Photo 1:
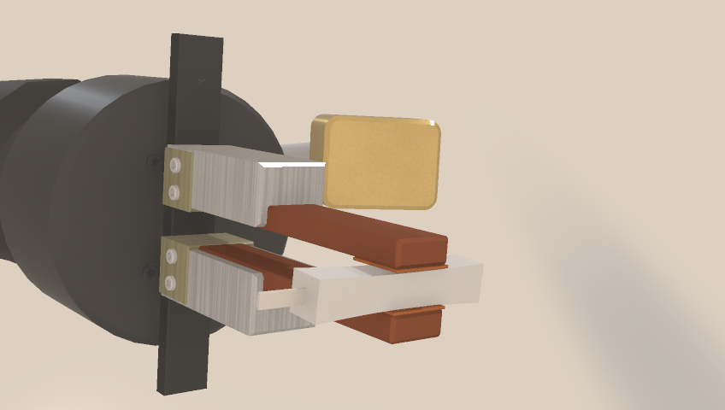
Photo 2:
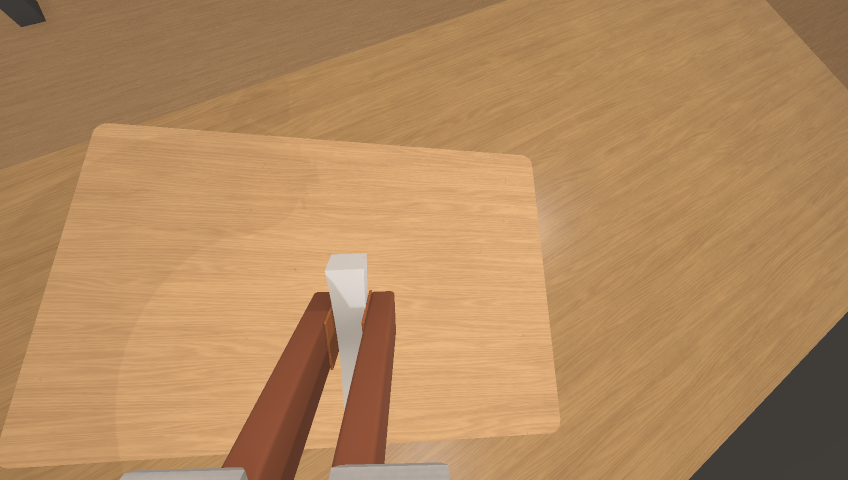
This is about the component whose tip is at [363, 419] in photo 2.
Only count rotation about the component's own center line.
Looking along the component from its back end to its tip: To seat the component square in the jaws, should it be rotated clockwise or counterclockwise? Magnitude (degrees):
clockwise, 3.7°
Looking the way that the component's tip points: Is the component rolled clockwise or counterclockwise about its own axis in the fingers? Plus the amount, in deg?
counterclockwise, 3.7°
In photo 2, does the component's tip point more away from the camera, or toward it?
away
